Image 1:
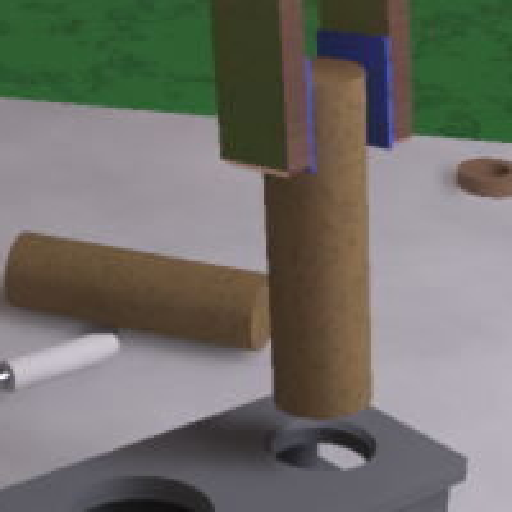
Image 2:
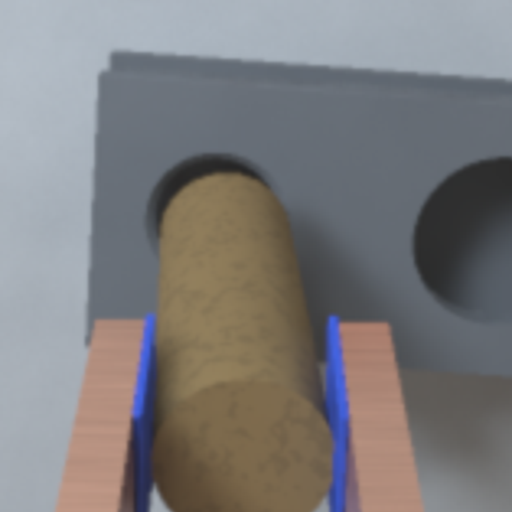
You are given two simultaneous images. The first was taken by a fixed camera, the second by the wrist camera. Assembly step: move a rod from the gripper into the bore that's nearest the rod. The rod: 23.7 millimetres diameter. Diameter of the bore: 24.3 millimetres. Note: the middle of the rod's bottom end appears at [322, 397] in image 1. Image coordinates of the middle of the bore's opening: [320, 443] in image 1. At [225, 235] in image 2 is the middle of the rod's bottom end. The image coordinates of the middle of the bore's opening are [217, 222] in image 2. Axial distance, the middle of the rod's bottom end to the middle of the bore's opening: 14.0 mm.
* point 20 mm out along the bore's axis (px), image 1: [324, 370]
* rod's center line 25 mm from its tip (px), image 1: [319, 301]
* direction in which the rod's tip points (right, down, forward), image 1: [0.02, 0.90, 0.43]
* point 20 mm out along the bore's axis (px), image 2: [214, 254]
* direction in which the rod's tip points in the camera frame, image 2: [-0.04, -0.32, 0.95]
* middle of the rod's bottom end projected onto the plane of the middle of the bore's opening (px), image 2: [227, 213]
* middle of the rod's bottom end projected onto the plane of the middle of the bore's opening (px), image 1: [320, 448]
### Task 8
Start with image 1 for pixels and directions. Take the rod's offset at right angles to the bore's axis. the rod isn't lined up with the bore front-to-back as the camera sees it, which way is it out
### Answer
forward, toward the camera
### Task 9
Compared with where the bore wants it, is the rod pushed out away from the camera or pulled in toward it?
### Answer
Pulled in
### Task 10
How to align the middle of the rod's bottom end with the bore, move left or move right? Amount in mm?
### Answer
0.1 mm right
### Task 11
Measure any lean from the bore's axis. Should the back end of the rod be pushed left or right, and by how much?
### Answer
Right, 5°
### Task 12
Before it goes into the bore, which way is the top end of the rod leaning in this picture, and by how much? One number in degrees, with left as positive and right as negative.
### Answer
5°
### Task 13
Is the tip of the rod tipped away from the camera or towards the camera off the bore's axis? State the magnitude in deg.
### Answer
1° towards
